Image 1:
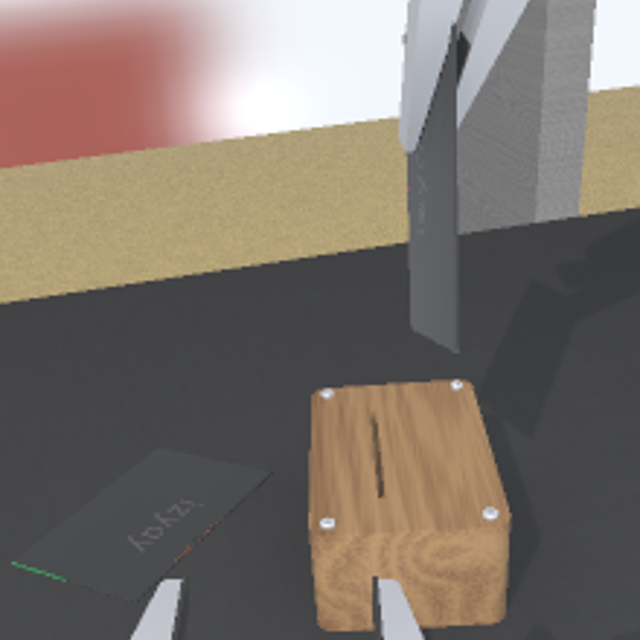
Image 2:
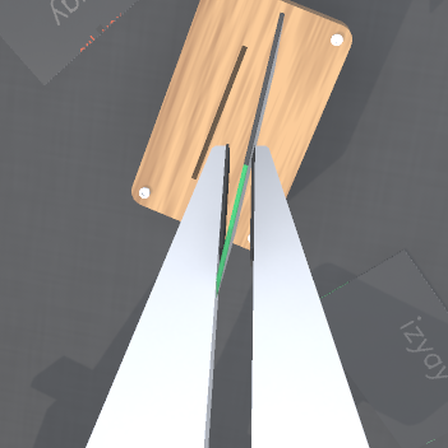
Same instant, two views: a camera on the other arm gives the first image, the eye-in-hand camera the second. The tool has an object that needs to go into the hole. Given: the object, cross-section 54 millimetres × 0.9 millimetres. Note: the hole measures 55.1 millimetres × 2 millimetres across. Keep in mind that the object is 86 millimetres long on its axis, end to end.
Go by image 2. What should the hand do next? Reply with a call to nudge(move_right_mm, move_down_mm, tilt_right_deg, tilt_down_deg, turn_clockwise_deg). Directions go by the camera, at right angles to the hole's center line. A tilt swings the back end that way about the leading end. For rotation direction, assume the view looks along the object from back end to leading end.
nudge(-17.6, -4.6, -6, 14, 9)

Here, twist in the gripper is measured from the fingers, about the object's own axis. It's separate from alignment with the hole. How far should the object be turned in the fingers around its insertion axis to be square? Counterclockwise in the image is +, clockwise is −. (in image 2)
13°

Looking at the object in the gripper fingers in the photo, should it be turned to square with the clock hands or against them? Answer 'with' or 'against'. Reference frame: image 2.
against

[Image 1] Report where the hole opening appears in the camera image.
(377, 450)

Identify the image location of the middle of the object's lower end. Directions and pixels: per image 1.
(432, 339)

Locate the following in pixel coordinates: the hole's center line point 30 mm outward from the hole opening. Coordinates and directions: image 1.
(373, 364)

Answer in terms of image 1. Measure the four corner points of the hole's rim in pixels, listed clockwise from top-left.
(370, 411), (376, 411), (384, 496), (377, 496)

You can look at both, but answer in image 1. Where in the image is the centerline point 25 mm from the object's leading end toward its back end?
(431, 252)

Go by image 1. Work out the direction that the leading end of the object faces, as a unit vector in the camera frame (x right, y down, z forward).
[0.06, 0.94, 0.33]

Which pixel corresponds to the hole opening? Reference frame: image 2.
(218, 114)

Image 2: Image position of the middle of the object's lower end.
(253, 150)

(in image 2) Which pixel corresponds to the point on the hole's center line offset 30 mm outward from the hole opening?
(202, 131)

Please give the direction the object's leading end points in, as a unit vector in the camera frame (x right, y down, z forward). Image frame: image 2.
[0.00, 0.05, 1.00]

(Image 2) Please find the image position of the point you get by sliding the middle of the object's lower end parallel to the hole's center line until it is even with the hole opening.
(265, 127)

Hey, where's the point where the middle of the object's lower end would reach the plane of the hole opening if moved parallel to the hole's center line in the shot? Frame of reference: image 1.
(433, 444)

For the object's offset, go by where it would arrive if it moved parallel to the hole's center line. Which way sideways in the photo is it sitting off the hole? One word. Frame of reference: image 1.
right

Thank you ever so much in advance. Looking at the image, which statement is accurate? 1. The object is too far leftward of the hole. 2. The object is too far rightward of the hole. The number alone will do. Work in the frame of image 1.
2

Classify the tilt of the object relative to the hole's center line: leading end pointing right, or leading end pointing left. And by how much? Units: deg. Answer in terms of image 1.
0°
